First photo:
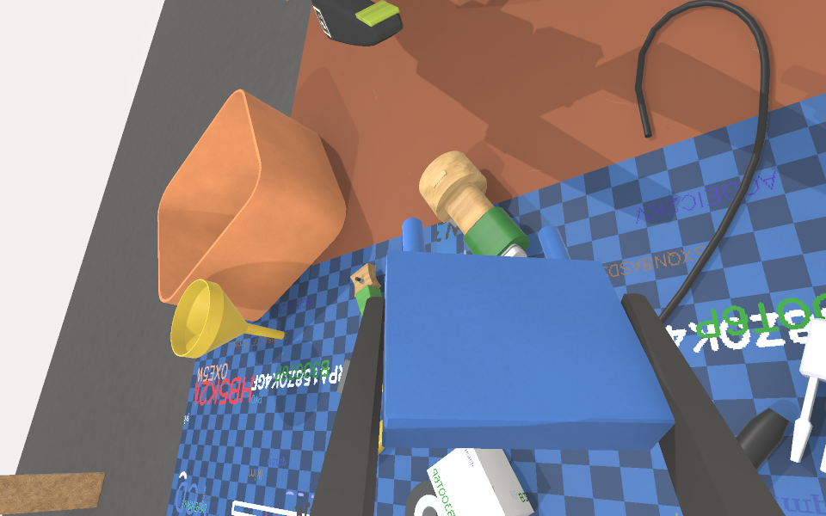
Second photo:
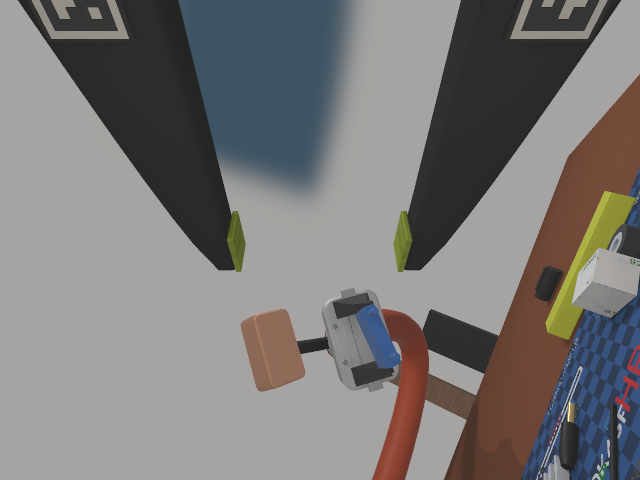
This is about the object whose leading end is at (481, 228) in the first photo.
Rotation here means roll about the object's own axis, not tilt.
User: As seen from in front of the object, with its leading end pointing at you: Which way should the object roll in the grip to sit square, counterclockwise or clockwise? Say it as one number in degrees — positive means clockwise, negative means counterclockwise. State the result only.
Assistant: 8
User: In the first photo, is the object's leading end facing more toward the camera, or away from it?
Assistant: away
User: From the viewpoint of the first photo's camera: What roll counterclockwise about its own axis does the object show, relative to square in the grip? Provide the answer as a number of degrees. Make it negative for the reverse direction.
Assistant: -8
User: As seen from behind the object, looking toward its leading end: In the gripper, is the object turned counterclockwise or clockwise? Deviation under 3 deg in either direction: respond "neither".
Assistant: clockwise
